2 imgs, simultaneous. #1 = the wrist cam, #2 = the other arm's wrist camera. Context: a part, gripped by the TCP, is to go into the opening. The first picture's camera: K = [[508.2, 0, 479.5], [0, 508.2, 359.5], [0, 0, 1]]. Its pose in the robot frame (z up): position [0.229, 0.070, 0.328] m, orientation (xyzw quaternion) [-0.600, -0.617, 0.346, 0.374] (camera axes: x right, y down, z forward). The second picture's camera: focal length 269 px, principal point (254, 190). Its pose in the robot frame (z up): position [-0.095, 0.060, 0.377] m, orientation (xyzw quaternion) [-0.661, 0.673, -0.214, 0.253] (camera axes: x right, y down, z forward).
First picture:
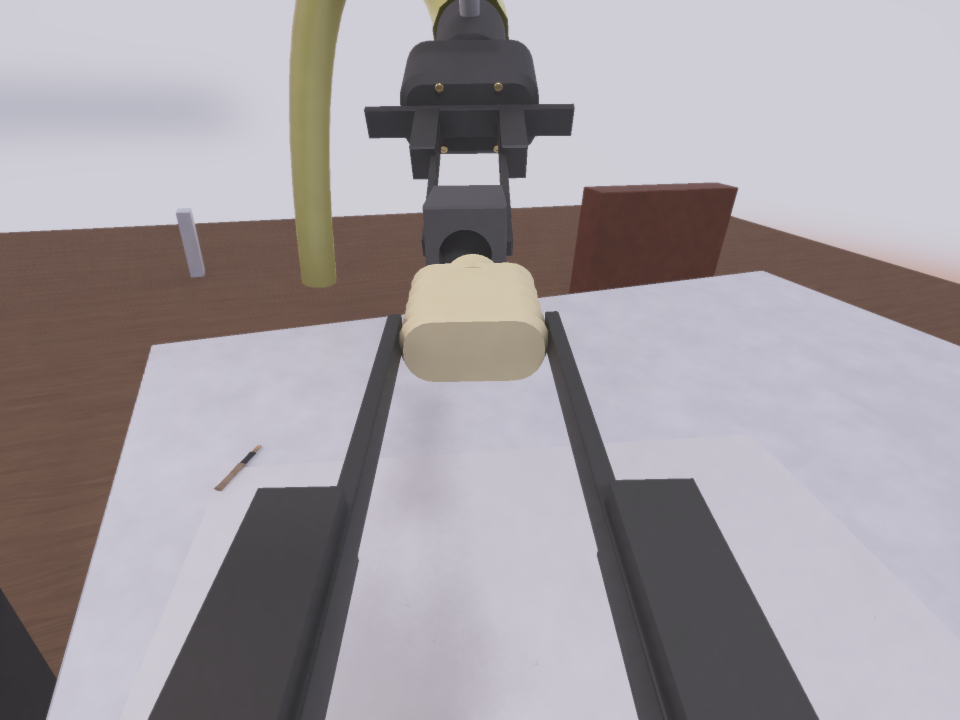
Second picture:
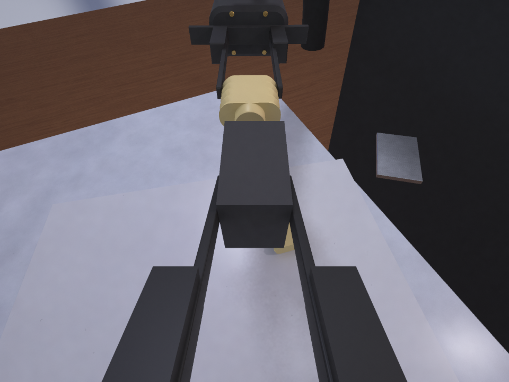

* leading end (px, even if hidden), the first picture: (472, 280)
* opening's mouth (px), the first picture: (465, 256)
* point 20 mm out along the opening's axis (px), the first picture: (464, 271)
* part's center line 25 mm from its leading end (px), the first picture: (473, 310)
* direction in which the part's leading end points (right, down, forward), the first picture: [-0.02, -0.52, 0.85]
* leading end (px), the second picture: (250, 125)
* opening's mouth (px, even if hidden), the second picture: (254, 145)
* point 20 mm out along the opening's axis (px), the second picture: (254, 124)
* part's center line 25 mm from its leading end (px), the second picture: (249, 105)
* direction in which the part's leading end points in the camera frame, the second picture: [0.02, 0.75, -0.66]
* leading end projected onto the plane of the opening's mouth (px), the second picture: (249, 149)
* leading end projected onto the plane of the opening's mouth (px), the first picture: (473, 263)
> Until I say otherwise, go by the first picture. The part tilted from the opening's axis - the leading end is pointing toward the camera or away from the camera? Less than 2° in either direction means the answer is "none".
toward
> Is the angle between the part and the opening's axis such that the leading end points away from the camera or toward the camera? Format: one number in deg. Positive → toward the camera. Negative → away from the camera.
5
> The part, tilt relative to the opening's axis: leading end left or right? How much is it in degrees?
1° left
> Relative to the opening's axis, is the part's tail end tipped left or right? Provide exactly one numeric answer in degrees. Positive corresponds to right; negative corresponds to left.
1
